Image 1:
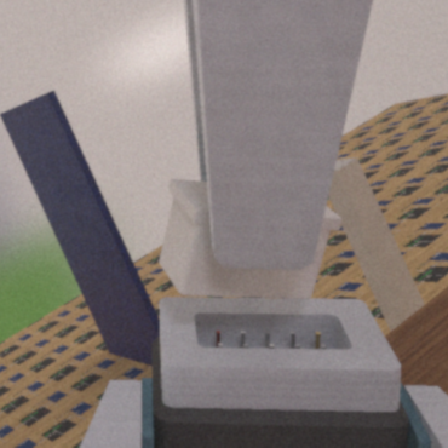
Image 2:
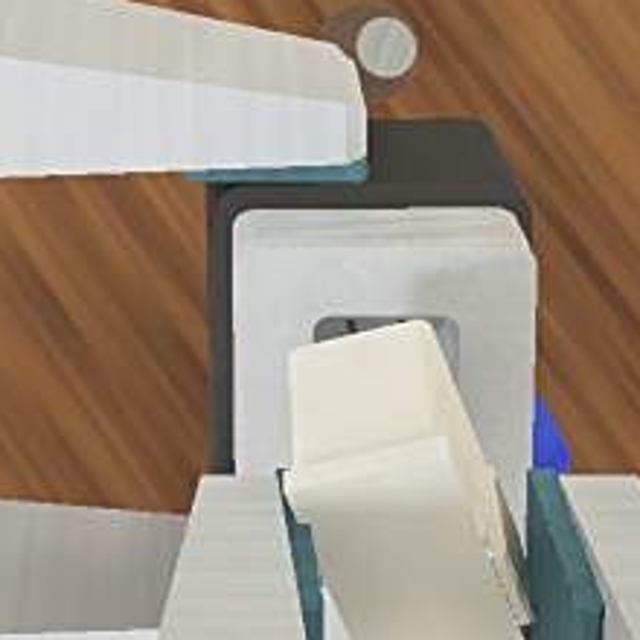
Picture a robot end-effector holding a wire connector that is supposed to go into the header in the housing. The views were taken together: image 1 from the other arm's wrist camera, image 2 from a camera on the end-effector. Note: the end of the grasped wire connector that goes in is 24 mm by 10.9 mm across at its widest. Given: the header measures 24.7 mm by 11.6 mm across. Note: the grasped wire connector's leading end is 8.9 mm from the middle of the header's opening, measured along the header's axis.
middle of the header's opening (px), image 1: [269, 330]
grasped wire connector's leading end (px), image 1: [234, 280]
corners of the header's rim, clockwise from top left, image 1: [193, 312], [337, 314], [354, 349], [198, 347]
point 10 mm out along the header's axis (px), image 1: [270, 274]
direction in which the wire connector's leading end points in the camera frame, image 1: [-0.18, 0.95, 0.26]
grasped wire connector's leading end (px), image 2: [404, 450]
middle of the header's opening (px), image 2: [385, 455]
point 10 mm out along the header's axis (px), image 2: [403, 528]
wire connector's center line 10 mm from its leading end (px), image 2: [416, 552]
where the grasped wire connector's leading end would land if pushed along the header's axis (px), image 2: [388, 388]
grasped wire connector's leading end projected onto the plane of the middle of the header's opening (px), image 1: [233, 329]

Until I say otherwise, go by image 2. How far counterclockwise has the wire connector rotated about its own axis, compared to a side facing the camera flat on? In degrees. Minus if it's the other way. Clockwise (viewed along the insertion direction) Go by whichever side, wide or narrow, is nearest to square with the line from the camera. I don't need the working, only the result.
12

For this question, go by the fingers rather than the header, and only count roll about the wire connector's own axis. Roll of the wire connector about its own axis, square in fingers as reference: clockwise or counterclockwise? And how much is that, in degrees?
counterclockwise, 20°

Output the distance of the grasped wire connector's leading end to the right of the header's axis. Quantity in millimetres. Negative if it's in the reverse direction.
1.6

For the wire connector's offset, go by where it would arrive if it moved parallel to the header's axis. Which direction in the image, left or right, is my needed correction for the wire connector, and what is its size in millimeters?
Left, 1.6 mm

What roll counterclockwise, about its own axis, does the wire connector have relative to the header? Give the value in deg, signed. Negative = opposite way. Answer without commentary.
19

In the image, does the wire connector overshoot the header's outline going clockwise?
No.

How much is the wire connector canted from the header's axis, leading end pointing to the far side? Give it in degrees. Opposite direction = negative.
-11

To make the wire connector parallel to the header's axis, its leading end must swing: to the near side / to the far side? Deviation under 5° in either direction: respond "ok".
far side

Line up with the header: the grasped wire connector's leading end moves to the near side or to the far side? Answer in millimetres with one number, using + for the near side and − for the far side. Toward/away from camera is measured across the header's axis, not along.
-5.8

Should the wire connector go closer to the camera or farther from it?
Farther

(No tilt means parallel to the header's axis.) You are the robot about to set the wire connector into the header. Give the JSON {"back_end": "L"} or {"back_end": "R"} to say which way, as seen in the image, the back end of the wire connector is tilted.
{"back_end": "L"}

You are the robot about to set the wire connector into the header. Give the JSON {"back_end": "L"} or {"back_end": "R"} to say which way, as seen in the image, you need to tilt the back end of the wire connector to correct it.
{"back_end": "R"}

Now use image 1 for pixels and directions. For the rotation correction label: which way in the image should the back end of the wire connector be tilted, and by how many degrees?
Left, 13°
